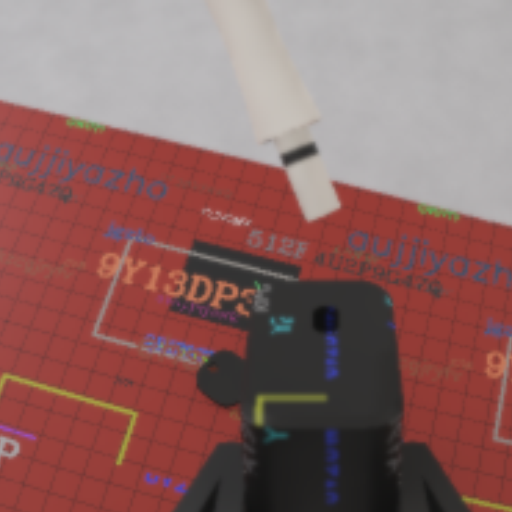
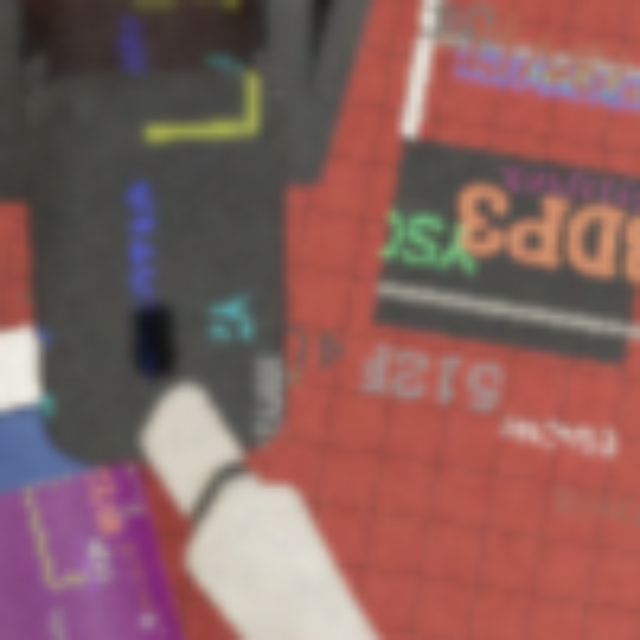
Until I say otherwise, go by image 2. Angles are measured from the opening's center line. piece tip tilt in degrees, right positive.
-21
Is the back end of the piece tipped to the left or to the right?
right
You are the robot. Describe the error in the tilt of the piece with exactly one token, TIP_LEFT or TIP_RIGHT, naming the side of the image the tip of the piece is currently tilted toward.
TIP_LEFT
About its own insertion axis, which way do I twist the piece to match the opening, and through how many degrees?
Counterclockwise, through 22 degrees.
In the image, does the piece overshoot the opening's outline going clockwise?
Yes.
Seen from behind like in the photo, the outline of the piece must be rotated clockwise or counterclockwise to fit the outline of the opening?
counterclockwise
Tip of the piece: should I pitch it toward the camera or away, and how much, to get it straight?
Away, 25°
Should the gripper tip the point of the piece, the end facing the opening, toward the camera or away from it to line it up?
Away from it
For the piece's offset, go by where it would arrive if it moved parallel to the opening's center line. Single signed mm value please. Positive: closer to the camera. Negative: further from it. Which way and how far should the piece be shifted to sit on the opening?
-2.6
